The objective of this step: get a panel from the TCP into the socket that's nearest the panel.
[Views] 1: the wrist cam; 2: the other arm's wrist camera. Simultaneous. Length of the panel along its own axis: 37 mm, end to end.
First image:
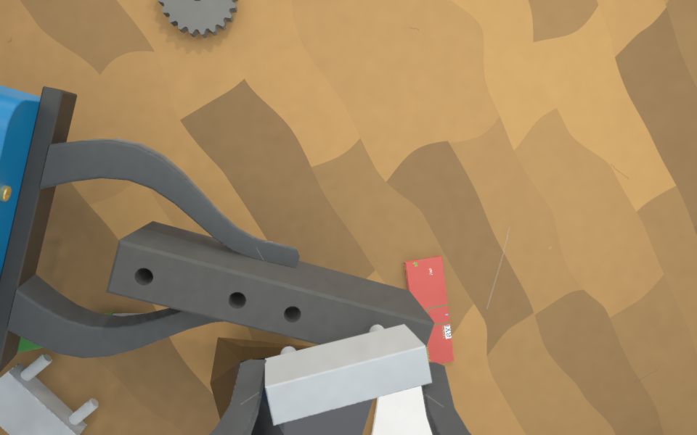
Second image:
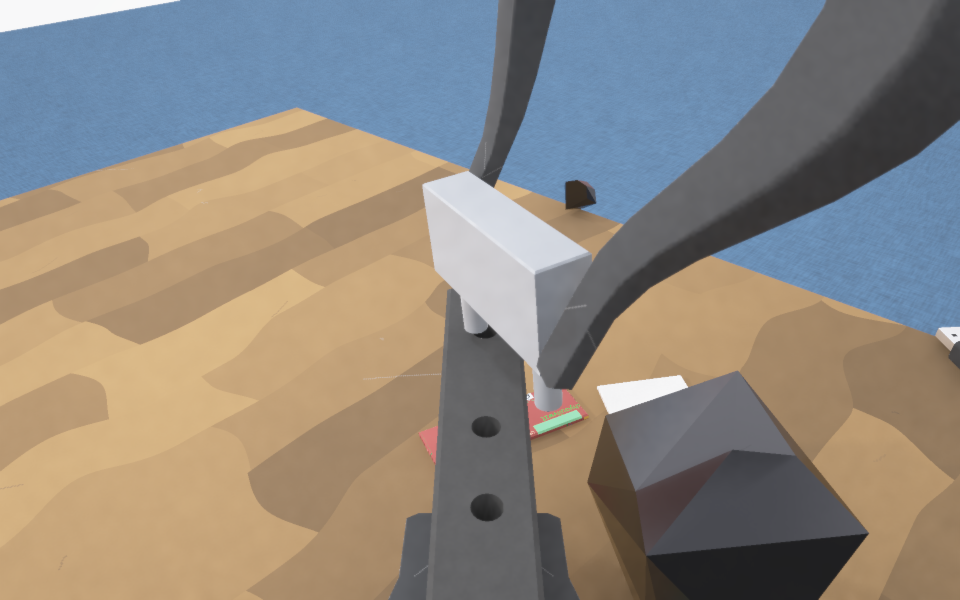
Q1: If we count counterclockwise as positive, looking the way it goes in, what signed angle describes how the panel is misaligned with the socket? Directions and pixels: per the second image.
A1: 28°
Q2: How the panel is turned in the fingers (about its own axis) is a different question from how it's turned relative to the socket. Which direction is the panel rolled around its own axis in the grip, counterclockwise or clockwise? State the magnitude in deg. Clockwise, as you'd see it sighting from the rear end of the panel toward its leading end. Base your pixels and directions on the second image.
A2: Counterclockwise, 12°
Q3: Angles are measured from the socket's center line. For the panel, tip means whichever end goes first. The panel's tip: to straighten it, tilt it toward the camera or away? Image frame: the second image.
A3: Away, by 2°.
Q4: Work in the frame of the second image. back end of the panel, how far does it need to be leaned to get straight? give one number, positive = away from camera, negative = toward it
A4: -2°
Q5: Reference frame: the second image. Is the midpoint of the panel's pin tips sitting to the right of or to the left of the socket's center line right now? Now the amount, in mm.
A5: Right, 5 mm
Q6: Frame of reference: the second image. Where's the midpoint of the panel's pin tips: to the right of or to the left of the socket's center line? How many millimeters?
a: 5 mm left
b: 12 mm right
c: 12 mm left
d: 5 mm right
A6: d
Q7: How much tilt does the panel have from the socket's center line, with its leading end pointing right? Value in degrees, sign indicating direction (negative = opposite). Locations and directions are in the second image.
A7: 5
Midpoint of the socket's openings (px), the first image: [335, 325]
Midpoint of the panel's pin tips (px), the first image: [333, 342]
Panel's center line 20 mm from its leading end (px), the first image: [341, 363]
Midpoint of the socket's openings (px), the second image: [485, 374]
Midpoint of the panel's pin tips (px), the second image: [509, 363]
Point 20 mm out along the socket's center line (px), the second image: [486, 302]
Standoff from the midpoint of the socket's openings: 3 mm
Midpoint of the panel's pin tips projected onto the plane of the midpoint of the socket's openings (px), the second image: [509, 373]
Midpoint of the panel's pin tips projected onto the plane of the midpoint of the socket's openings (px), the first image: [332, 339]
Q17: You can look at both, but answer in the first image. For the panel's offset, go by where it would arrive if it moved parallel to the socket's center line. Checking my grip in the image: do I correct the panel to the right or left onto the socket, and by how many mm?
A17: Right, 2 mm
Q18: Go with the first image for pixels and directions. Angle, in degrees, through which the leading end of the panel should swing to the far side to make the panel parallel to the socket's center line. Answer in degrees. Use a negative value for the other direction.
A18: -4
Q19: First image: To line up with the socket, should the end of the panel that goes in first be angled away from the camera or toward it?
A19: toward
